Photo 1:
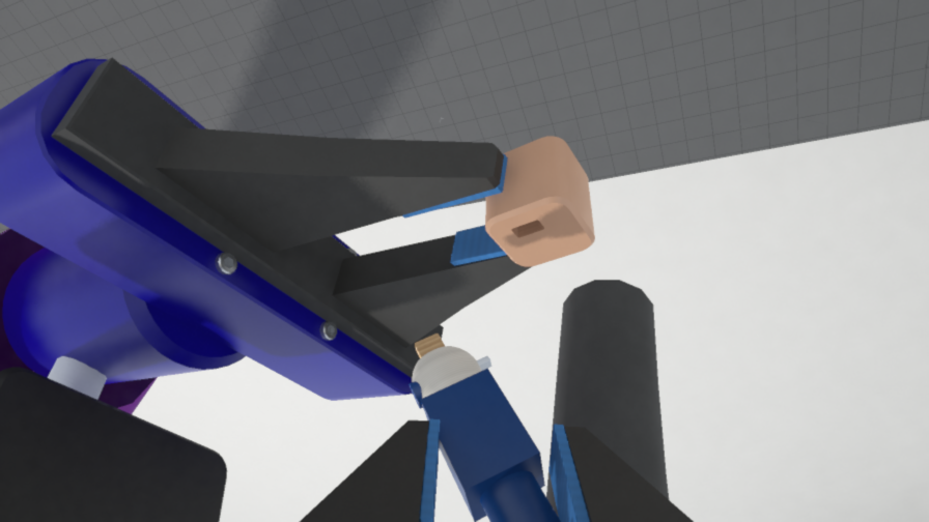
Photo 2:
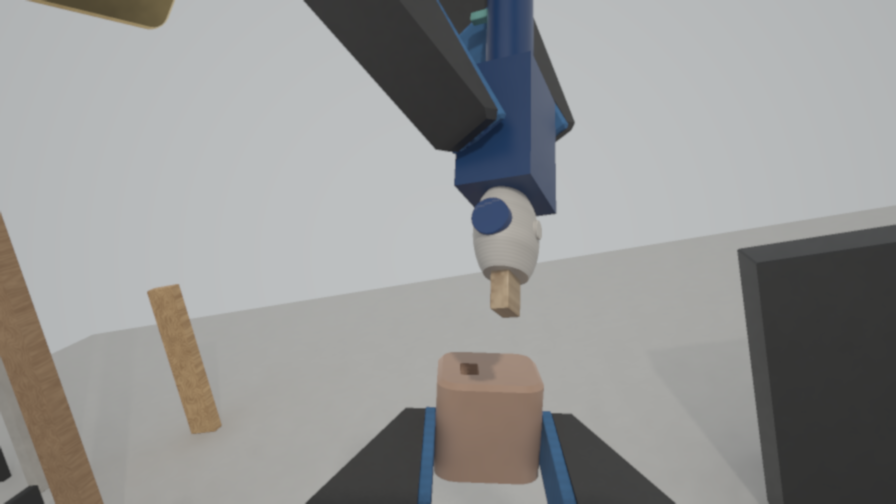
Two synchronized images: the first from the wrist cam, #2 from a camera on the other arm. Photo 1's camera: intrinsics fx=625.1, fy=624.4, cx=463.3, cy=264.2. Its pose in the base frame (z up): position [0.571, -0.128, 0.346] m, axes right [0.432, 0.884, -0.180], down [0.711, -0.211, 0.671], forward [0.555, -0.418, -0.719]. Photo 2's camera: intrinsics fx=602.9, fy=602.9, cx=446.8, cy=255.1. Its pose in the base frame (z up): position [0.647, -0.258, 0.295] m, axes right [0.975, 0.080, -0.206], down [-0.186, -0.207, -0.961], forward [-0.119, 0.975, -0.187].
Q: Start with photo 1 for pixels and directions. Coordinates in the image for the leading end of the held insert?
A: [427, 341]

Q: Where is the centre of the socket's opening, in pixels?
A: [528, 229]

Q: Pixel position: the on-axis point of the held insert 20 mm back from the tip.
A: [470, 421]

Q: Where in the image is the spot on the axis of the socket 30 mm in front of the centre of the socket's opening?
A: [533, 378]

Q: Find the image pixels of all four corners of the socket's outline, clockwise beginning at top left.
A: [510, 229], [538, 219], [545, 228], [518, 238]

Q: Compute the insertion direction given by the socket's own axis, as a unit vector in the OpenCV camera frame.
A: [0.03, -0.81, 0.59]

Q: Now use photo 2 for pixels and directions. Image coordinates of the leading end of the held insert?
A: [505, 312]

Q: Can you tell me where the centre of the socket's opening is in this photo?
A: [469, 368]

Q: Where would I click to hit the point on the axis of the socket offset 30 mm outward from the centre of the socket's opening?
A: [477, 186]

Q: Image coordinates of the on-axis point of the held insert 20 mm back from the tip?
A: [507, 168]

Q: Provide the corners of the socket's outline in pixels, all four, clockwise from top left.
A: [459, 362], [477, 363], [479, 375], [460, 374]

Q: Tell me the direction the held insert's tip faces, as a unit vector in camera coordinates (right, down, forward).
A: [-0.05, 0.94, -0.34]

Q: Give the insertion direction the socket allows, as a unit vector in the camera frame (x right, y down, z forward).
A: [-0.04, 0.99, 0.16]

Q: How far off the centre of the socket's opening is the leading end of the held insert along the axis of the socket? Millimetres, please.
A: 16 mm

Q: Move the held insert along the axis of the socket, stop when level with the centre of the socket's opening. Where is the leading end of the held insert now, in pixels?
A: [499, 433]

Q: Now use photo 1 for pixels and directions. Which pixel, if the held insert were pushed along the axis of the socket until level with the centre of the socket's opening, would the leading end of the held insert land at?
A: [432, 273]

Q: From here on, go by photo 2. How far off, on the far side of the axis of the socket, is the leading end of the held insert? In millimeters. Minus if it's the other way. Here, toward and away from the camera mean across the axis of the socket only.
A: -23

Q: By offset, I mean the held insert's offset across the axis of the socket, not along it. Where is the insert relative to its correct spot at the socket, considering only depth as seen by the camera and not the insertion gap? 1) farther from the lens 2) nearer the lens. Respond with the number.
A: 2

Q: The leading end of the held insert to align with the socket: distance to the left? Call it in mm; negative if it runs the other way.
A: +5

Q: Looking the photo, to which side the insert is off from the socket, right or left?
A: Right

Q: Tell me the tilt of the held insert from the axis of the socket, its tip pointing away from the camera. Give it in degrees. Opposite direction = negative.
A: -29

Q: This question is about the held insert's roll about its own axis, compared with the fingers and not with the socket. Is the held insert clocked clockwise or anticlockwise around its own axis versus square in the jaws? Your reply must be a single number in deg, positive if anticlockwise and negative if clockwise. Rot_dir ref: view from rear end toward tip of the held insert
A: +13

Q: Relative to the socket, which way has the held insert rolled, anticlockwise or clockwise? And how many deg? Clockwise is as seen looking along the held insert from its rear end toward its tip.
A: 25° clockwise

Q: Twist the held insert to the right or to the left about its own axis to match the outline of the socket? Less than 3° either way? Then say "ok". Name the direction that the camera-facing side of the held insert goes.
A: Right

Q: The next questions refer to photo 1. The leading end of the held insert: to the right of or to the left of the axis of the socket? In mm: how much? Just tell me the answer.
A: 18 mm left
